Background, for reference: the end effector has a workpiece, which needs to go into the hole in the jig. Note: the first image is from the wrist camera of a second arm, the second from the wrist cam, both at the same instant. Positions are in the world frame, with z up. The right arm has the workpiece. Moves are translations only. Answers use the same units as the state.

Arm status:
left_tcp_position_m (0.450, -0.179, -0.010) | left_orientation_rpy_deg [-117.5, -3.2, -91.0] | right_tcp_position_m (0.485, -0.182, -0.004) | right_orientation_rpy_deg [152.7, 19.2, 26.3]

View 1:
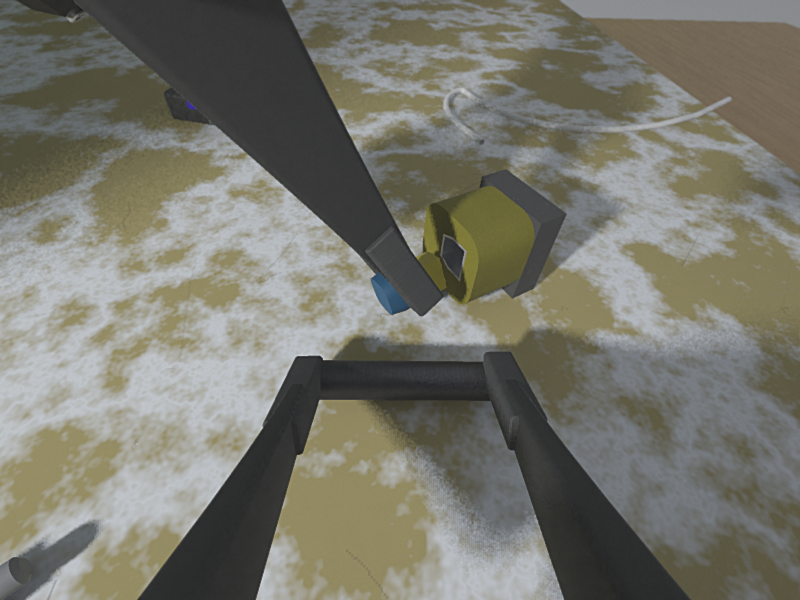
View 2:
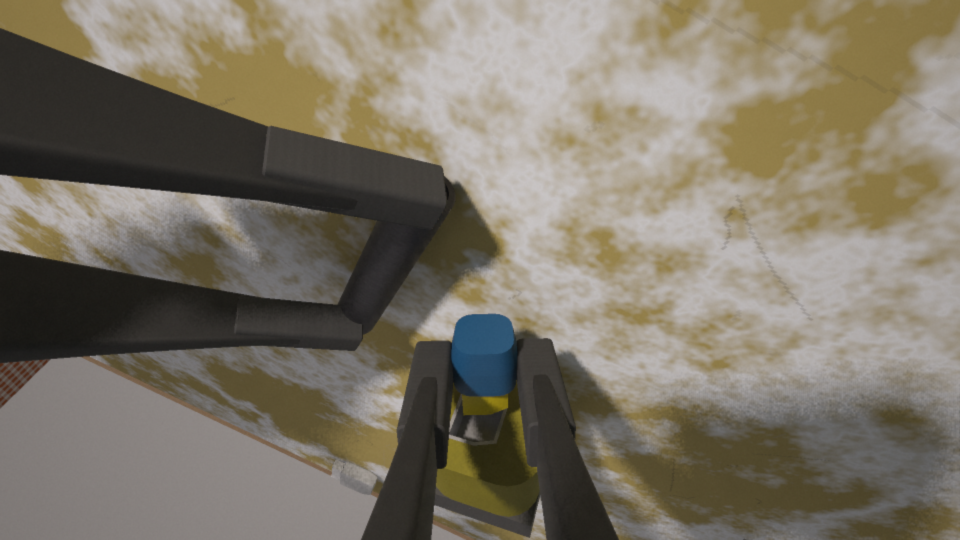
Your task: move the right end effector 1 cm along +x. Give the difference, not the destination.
(0.010, 0.000, 0.000)
